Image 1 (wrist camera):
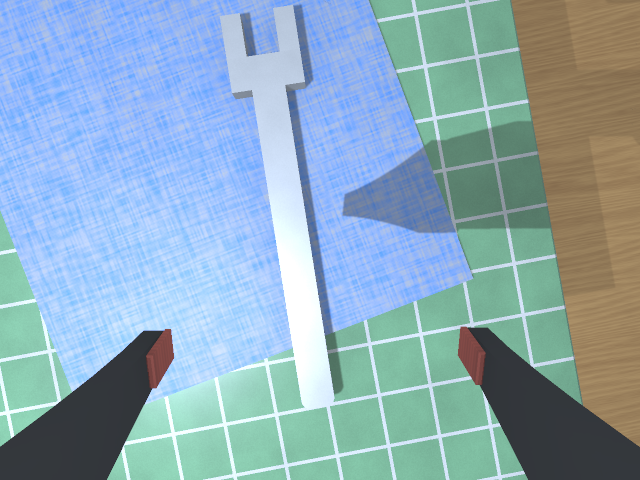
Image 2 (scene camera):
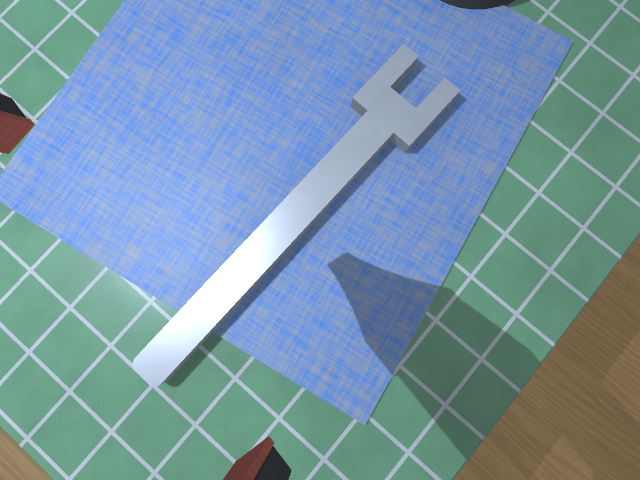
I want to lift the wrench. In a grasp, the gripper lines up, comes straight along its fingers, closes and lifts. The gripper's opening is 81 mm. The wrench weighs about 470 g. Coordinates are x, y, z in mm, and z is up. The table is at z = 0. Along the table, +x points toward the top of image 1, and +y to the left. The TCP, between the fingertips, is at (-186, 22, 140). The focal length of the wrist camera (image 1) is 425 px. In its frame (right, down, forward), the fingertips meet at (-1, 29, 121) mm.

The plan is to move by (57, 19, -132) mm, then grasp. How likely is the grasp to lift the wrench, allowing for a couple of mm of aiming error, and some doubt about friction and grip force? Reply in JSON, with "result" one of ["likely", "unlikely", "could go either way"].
{"result": "could go either way"}

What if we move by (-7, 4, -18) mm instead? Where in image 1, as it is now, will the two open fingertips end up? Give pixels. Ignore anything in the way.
(180, 351) and (428, 349)

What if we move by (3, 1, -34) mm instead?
(201, 310) and (424, 308)

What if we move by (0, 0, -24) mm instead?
(197, 324) and (434, 322)

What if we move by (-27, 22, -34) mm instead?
(142, 394) and (366, 392)

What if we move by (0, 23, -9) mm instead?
(107, 335) and (375, 333)

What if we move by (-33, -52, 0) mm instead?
(357, 456) and (638, 453)

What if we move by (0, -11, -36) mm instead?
(236, 318) and (456, 316)
